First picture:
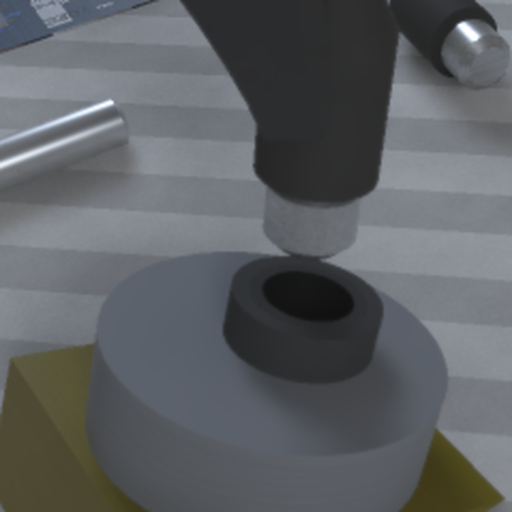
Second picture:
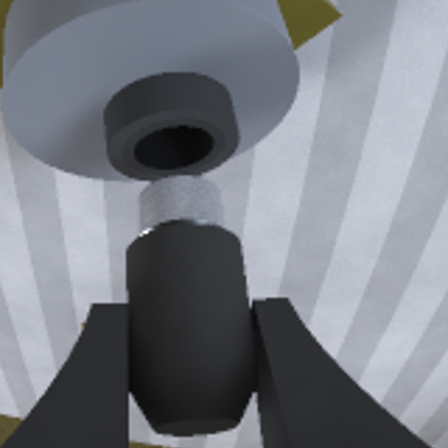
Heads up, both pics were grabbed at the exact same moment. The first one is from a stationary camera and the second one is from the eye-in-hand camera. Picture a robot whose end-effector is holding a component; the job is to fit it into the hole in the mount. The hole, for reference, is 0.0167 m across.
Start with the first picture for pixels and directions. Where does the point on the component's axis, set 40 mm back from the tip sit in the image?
(332, 22)

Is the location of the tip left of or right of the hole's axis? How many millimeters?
Left, 2.1 mm

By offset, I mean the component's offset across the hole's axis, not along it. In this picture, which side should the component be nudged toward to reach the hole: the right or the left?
It should be nudged toward the right.

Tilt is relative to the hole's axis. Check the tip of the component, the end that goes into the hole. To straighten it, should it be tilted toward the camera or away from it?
Toward the camera

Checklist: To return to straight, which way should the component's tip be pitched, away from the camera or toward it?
The tip should be pitched 3° toward the camera.

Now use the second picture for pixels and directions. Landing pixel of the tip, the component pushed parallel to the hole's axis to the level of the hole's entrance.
(171, 143)

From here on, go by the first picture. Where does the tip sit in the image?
(308, 242)

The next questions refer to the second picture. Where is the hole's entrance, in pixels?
(174, 148)

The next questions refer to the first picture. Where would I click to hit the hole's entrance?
(308, 296)

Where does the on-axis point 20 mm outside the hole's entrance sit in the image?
(331, 197)

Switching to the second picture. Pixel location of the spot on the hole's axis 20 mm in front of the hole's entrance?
(188, 236)

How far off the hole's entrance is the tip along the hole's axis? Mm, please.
10.6 mm

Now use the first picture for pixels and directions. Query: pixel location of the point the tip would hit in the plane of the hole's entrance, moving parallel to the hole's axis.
(297, 294)

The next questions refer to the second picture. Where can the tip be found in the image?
(179, 189)
